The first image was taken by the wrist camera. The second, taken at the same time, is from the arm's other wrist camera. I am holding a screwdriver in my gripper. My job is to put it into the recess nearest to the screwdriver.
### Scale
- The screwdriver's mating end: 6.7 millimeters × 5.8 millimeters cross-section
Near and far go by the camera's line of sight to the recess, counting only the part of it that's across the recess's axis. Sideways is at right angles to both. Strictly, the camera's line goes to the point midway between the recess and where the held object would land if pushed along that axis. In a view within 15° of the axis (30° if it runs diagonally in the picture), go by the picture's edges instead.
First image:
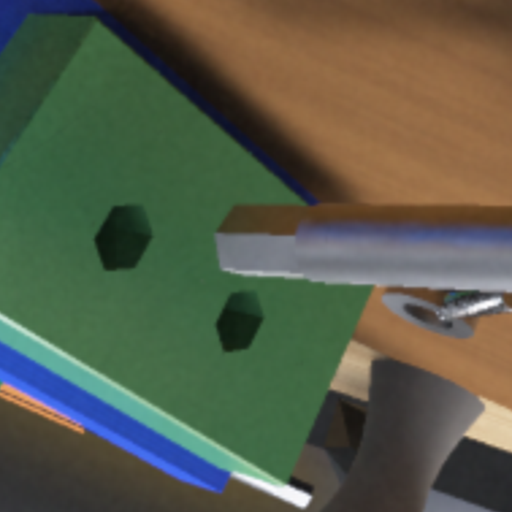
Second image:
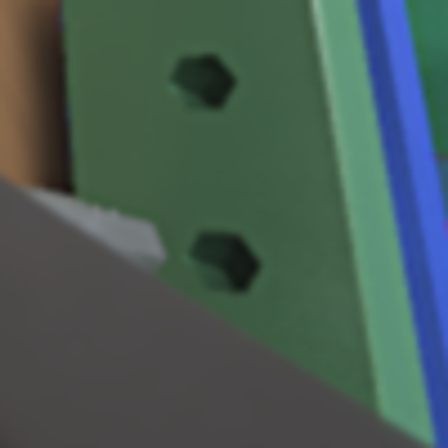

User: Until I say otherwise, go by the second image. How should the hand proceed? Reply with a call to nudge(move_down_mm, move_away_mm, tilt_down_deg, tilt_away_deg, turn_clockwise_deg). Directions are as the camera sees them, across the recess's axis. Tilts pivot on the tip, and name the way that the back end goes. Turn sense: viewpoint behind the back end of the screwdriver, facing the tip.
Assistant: nudge(-1.5, -0.9, -2, -5, -13)
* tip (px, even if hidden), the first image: (237, 239)
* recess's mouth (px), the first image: (124, 237)
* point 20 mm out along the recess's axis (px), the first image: (269, 263)
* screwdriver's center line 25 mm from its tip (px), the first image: (460, 246)
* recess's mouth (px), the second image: (223, 261)
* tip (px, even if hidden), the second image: (133, 248)
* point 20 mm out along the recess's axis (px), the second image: (125, 230)
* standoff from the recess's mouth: 16 mm
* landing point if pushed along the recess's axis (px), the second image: (211, 271)
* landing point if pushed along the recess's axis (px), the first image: (123, 220)
